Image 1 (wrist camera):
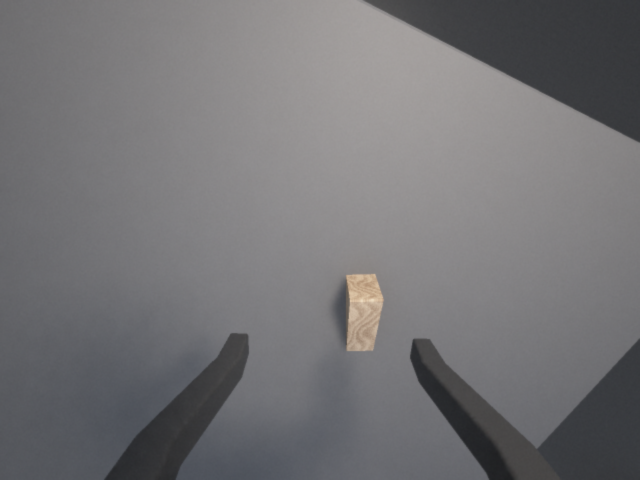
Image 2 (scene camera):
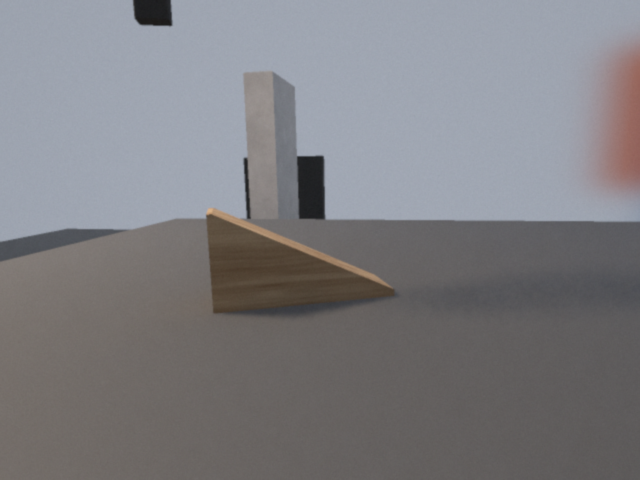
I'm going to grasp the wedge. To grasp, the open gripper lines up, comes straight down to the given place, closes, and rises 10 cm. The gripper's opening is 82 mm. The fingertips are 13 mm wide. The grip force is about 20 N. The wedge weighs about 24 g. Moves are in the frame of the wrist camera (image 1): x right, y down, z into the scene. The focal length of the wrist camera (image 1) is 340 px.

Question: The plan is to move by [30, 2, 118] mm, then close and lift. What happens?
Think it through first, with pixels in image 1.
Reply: Open fingertips: [312, 304] and [408, 307]
Their height above the table: 5 mm
Way in: clear.
The fingers overlap it by 25 mm from their tips.
Width at the pads: 24 mm
Once gripped, the pads press on it head-on.
Weight: about 24 g
Center of mass: [361, 311], 1 mm horizontally from the middle of where it's gripped
The pads can hold that.
Answer: It's held firmly, and lifts cleanly.

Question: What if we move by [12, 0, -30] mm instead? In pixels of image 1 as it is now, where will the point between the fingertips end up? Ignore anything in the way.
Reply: [360, 369]

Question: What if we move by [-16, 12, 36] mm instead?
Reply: [301, 347]

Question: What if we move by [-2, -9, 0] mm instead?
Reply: [325, 328]

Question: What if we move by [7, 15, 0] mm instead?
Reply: [344, 376]

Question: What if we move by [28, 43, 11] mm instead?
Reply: [382, 420]

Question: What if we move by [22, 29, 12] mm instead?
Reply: [371, 394]

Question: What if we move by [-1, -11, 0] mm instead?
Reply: [327, 325]

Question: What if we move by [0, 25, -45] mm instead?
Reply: [333, 451]
